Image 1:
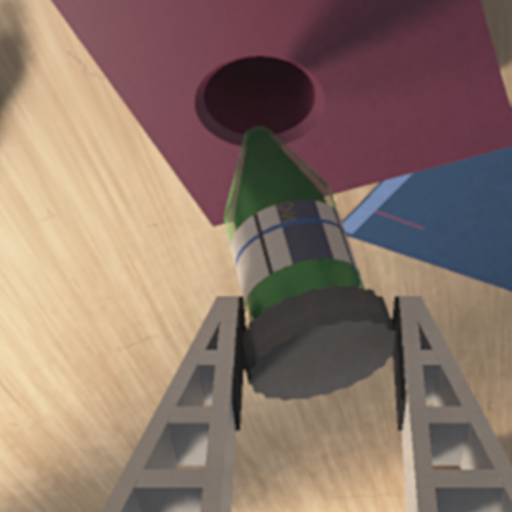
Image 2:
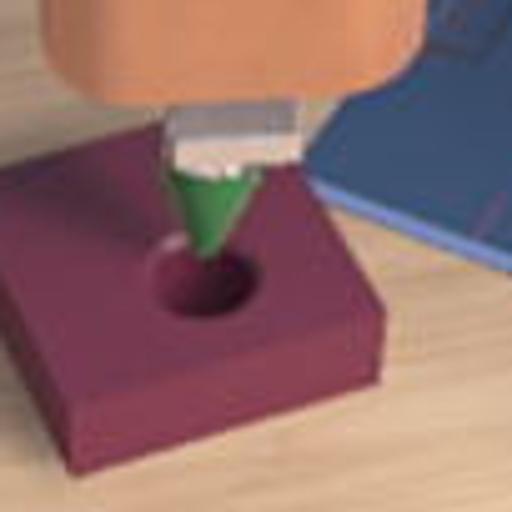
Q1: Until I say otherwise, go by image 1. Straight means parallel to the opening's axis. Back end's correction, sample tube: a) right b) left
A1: b
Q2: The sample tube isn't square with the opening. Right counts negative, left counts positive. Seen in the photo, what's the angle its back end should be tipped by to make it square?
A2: 12°
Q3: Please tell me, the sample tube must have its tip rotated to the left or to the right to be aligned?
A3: To the right.
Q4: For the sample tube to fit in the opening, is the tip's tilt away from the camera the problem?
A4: No
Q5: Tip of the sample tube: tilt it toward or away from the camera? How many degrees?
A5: Away, 4°
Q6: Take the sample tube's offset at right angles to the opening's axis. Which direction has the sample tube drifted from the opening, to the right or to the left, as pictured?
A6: It has drifted to the left.
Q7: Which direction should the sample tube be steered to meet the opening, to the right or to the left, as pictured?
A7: It should be steered to the right.
